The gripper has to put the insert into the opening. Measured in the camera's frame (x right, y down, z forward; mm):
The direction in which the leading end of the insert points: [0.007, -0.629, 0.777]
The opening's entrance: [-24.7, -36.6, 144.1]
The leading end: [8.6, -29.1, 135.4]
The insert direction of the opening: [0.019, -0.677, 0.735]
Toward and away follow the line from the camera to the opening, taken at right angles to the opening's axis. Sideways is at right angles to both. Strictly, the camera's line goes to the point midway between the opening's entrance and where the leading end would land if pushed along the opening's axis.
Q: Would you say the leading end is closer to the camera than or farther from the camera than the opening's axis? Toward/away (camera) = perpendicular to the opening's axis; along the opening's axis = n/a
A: closer
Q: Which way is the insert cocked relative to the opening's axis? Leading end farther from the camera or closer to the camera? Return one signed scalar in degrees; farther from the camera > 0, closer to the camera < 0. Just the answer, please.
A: 4
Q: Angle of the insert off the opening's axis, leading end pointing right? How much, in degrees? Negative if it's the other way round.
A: 0
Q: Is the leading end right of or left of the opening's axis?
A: right
